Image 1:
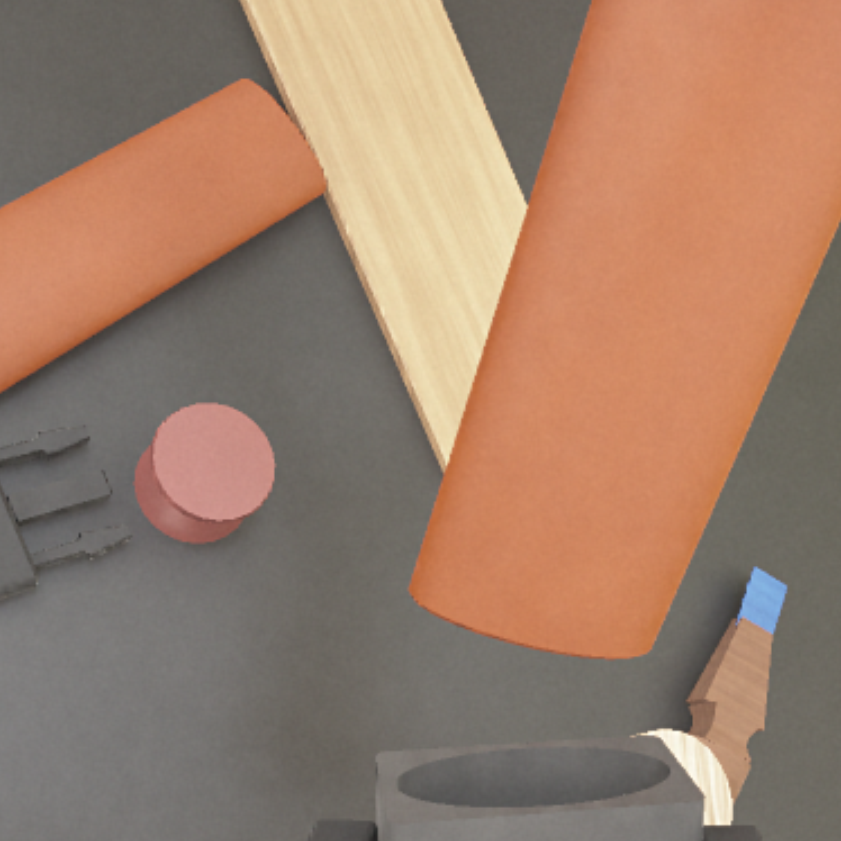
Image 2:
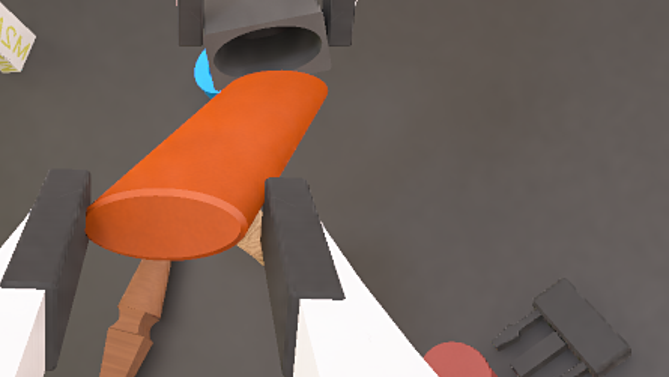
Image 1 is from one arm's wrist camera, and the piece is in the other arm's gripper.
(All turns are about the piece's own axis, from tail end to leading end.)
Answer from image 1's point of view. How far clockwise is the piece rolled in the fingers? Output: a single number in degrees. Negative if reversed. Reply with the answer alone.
-10
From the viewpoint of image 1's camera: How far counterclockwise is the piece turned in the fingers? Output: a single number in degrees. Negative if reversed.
10
